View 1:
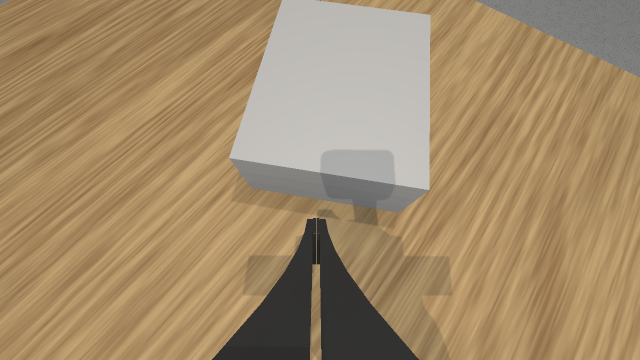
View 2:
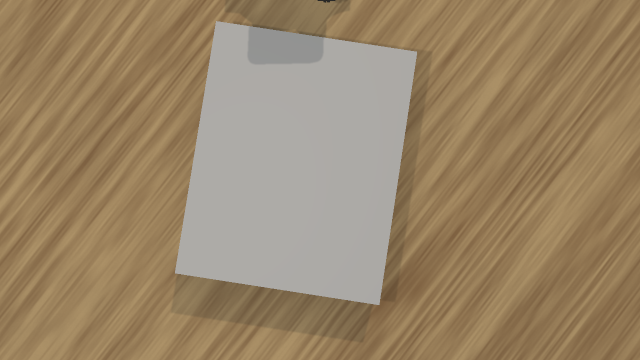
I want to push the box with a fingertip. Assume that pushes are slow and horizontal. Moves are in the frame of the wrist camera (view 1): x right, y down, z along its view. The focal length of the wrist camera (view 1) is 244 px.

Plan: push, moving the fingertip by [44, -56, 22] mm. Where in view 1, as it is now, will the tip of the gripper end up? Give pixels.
[384, 138]

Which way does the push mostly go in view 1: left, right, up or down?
up

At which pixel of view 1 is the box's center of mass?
[340, 102]

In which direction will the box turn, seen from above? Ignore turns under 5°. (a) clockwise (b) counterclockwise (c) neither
b

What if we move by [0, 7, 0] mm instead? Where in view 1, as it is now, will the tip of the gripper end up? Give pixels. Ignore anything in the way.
[316, 244]

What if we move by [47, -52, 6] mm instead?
[396, 141]
